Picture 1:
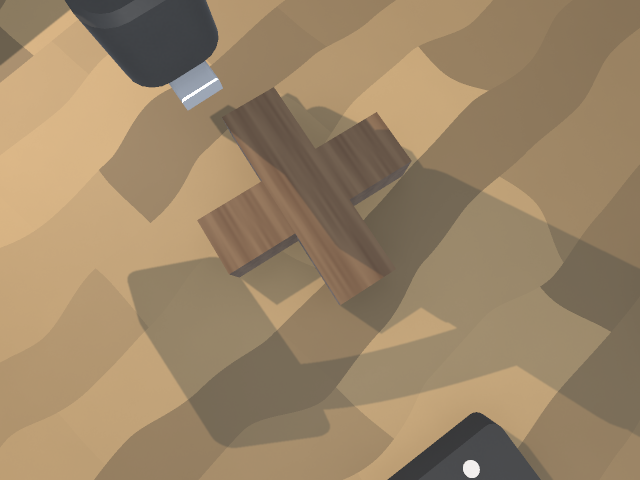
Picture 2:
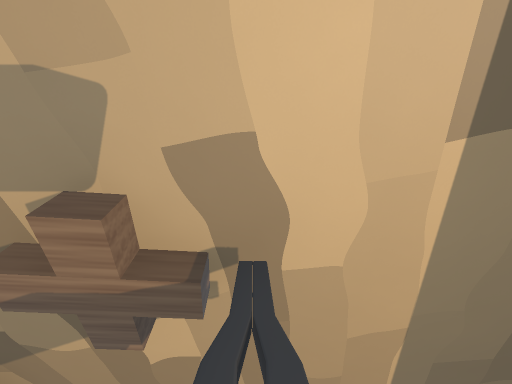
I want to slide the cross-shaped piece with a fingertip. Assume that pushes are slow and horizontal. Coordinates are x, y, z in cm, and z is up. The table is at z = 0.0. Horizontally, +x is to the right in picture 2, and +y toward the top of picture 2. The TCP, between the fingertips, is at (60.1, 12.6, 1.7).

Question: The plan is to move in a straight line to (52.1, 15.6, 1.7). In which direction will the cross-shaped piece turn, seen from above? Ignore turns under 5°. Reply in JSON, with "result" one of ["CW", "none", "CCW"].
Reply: {"result": "CCW"}

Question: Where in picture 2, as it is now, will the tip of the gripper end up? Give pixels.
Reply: (68, 222)

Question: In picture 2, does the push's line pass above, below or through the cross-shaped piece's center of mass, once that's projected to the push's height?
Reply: Above it

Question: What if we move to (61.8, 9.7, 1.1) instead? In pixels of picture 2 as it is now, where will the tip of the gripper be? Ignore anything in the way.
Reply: (283, 298)

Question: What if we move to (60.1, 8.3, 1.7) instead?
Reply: (253, 321)

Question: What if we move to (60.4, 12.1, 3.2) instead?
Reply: (260, 305)

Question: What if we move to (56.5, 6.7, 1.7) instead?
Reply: (196, 336)

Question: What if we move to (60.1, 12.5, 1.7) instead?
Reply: (252, 272)

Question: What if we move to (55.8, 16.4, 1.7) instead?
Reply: (150, 205)
